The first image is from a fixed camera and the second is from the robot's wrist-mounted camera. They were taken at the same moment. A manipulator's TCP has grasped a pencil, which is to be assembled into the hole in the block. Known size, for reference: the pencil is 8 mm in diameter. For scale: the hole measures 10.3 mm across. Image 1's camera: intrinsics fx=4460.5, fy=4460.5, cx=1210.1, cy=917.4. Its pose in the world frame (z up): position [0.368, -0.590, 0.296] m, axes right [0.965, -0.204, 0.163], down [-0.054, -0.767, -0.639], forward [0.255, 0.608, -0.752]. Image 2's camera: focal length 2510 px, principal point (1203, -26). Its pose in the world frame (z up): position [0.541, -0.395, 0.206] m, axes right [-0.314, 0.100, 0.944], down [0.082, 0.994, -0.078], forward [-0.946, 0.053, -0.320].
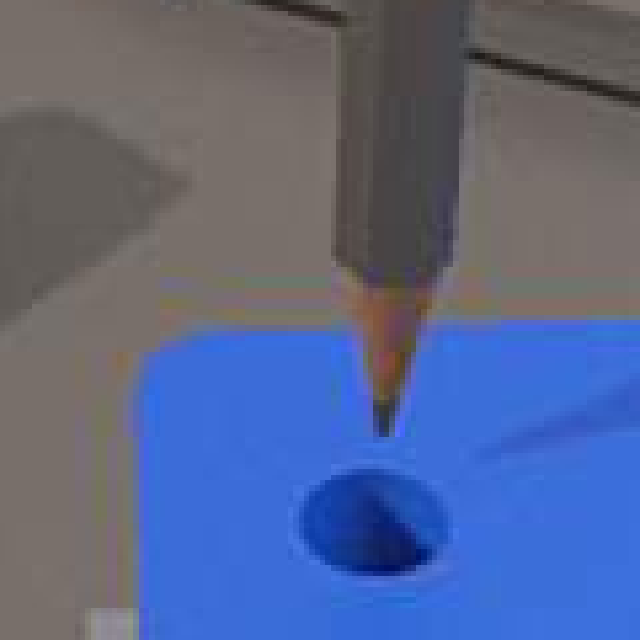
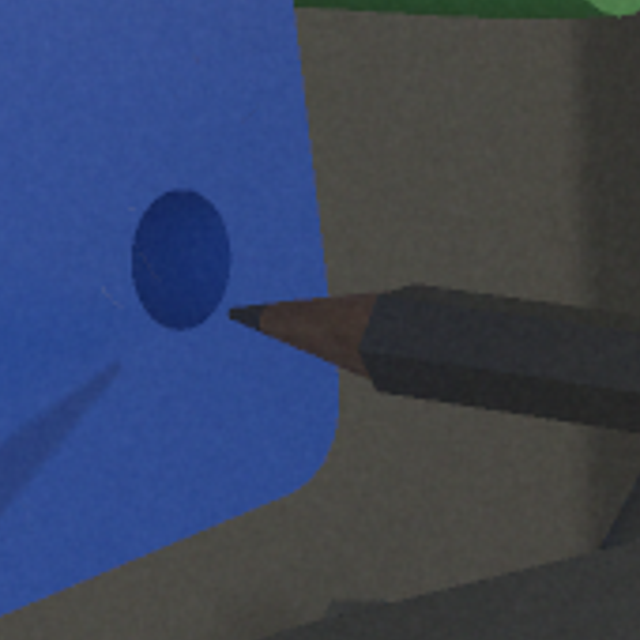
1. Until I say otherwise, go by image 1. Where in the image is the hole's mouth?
(374, 523)

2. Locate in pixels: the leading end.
(382, 435)

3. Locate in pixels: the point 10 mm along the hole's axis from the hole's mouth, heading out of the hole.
(377, 417)

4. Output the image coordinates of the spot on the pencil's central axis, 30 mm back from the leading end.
(405, 52)

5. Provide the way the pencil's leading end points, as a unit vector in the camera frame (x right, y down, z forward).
[-0.17, 0.75, 0.64]

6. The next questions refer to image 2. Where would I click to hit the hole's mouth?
(182, 259)

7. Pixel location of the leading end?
(231, 313)

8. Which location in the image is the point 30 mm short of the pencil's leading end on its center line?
(583, 365)

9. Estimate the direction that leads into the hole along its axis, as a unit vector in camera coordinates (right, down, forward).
[-0.94, 0.08, 0.32]

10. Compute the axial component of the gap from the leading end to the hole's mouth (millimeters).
4 mm

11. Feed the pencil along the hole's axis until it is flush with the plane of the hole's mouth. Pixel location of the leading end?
(181, 315)

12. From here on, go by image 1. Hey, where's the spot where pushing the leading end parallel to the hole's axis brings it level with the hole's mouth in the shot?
(380, 481)

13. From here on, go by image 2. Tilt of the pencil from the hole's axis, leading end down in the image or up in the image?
Up

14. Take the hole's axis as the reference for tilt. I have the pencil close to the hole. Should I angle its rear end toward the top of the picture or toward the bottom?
Top

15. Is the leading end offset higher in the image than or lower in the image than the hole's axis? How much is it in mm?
Lower, 4 mm

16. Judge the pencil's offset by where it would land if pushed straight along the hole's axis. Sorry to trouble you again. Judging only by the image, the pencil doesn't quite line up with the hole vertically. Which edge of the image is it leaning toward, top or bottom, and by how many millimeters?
Bottom, 4 mm

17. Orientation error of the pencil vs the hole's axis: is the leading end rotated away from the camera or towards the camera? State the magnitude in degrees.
Away, 1 degree

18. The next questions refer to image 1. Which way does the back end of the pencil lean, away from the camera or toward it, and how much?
Away from the camera, 9 degrees.
